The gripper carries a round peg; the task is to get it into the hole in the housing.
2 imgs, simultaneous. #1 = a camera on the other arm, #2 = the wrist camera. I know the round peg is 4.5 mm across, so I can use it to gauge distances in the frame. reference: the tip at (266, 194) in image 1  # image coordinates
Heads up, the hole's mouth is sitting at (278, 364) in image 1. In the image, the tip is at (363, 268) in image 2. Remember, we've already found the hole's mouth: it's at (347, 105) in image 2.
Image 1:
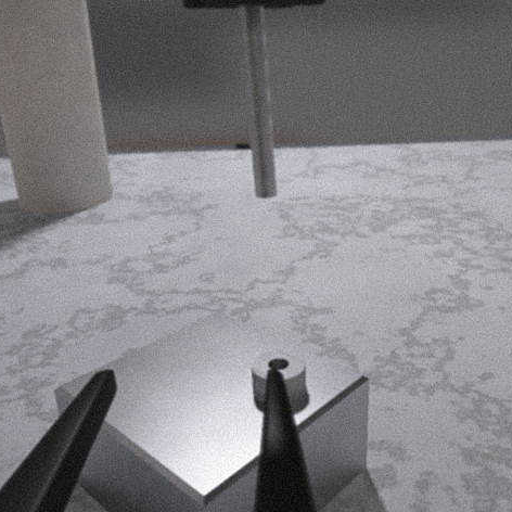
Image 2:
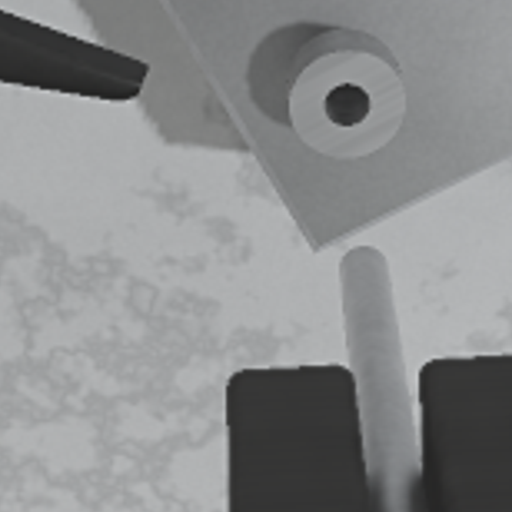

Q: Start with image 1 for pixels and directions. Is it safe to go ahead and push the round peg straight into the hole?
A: Not yet. Tilt the round peg's tail end 2.3° right, pivoting on its tip. Move the round peg 1.1 mm right and 1.5 mm to the far side. Then guide it straight in.
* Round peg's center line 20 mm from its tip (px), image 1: (257, 94)
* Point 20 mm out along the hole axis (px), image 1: (275, 287)
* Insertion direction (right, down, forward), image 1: [0.01, 0.93, 0.38]
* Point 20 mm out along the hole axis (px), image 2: (359, 181)
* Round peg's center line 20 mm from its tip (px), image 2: (377, 375)
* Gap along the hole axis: 41.6 mm
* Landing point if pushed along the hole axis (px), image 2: (337, 92)
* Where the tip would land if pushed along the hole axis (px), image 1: (273, 367)
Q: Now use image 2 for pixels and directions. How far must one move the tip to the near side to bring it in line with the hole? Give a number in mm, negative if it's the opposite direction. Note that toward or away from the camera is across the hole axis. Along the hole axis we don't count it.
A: -1.7
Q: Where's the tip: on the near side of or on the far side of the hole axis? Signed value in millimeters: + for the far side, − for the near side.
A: -1.7
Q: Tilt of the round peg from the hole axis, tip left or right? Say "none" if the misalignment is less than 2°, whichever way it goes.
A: none
